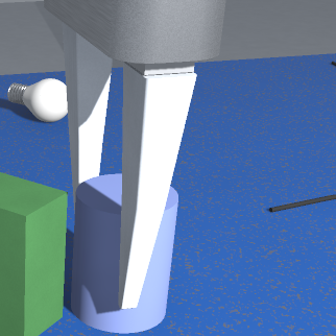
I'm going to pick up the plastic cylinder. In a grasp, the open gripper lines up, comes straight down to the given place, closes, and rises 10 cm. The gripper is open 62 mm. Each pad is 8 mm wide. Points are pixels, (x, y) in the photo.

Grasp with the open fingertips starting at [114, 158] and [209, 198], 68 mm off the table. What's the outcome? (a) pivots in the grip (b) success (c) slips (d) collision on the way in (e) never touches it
e
